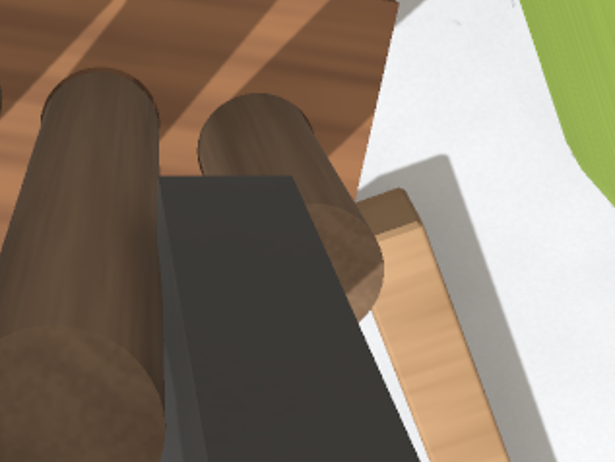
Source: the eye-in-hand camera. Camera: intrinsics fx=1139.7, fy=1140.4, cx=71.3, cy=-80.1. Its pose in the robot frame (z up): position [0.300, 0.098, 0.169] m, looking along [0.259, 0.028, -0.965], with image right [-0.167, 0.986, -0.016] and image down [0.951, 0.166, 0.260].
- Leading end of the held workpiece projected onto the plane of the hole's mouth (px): (100, 123)
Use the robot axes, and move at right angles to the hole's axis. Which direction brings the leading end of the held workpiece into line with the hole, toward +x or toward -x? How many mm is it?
0 mm
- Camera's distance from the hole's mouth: 12.8 cm
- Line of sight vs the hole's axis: 20 degrees
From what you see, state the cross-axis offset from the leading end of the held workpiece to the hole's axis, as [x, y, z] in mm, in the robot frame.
[0.1, 0.0, 0.0]
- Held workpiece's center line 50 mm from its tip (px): (67, 361)
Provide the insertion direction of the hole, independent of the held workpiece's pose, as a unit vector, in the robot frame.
[0.10, 0.00, -1.00]
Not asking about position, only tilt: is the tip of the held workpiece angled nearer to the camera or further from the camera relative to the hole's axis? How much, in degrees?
Further, 3 degrees
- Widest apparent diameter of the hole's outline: 119 px
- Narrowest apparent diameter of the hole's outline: 113 px
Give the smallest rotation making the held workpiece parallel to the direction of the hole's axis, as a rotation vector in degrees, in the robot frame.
[-4, 2, 0]
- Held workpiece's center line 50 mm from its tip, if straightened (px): (119, 392)
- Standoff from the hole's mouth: 2 mm
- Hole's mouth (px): (100, 124)
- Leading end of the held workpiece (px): (100, 128)
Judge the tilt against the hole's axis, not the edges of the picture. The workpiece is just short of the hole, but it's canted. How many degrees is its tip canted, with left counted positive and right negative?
-4°
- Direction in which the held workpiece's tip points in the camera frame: [0.07, -0.12, 0.99]
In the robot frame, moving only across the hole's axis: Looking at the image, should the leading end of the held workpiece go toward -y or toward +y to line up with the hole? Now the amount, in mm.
0 mm
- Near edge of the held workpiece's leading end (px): (96, 72)
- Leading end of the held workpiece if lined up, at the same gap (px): (100, 129)
